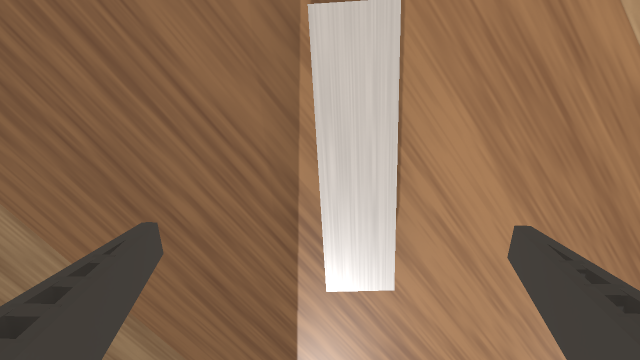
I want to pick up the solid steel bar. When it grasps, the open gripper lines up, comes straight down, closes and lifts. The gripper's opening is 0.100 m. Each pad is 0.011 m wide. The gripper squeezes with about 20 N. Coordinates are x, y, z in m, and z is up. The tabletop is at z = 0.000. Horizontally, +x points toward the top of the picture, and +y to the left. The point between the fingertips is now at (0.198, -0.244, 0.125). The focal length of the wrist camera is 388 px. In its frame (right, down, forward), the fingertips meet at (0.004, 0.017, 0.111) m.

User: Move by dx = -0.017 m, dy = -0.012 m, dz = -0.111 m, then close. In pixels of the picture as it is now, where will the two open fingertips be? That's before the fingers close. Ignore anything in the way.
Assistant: (267, 158) and (444, 159)

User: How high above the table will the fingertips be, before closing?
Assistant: 0.014 m

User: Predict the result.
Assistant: It's held firmly, and lifts cleanly.

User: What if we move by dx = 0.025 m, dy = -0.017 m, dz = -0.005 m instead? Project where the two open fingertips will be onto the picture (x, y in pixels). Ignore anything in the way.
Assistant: (214, 150) and (587, 151)

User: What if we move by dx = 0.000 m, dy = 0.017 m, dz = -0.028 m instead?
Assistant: (145, 194) and (427, 196)

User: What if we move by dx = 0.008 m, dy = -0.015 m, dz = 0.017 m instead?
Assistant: (186, 250) and (614, 255)
